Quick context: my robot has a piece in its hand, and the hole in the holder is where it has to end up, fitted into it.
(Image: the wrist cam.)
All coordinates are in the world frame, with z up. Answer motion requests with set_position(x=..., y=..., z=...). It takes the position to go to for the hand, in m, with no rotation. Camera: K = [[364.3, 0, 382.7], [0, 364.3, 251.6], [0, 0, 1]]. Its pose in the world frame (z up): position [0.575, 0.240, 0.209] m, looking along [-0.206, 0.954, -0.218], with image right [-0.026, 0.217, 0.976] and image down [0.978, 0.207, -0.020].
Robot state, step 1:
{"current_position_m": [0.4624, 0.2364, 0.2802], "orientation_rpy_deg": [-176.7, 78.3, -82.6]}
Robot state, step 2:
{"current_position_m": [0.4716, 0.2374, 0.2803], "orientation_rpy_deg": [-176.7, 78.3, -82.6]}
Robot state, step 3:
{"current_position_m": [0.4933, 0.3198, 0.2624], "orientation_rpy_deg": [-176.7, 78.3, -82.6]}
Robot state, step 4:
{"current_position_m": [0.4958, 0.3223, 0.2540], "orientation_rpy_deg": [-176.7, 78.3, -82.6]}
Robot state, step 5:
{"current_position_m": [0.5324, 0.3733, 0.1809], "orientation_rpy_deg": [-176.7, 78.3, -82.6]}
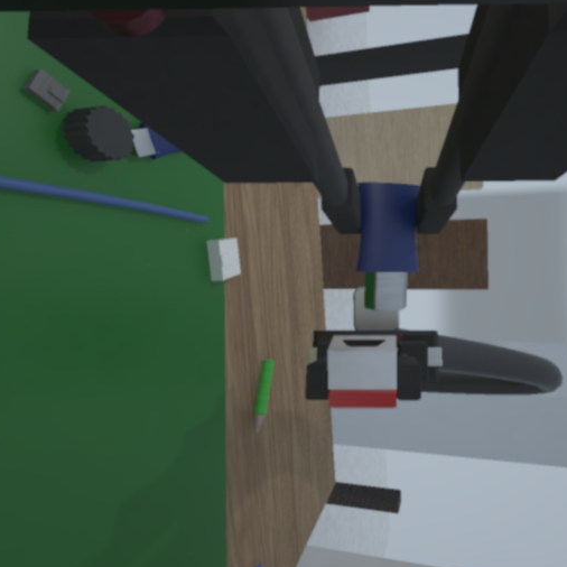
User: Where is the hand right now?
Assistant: [0.5324, 0.3733, 0.1809]
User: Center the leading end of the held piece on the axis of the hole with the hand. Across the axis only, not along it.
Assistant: set_position(x=0.5315, y=0.3745, z=0.1710)
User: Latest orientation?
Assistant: [-176.7, 78.3, -82.6]
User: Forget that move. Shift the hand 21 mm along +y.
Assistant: set_position(x=0.5324, y=0.3943, z=0.1809)
